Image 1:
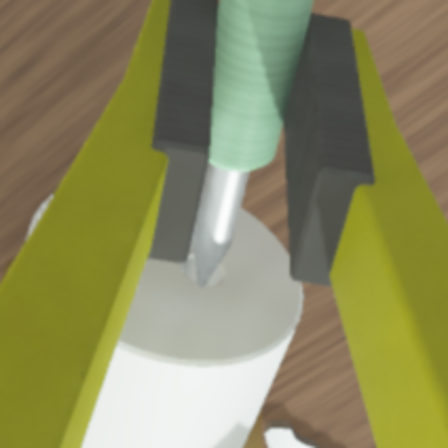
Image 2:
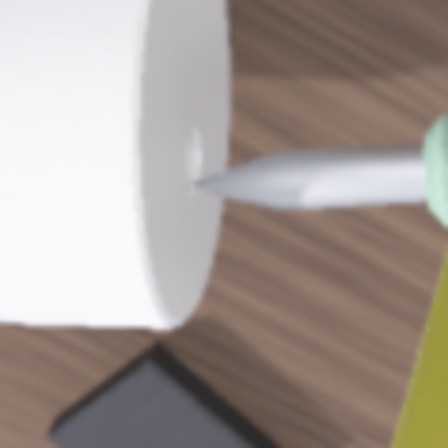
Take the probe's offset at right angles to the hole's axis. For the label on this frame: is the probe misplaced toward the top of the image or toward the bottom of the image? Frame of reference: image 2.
Bottom

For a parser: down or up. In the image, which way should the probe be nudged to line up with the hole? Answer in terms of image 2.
up

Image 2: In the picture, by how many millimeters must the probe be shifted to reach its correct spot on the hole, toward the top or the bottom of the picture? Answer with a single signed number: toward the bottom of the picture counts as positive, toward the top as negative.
-2 mm

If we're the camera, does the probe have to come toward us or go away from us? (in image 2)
away from us

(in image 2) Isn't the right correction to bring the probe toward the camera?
No

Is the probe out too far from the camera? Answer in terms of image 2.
No

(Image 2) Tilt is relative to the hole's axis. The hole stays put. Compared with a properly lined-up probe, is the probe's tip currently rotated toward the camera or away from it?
The tip is rotated 4° away from the camera.

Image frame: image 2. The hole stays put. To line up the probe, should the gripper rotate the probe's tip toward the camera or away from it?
Rotate the tip 4° toward the camera.

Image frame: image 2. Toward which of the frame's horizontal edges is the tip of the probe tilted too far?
Toward the bottom edge
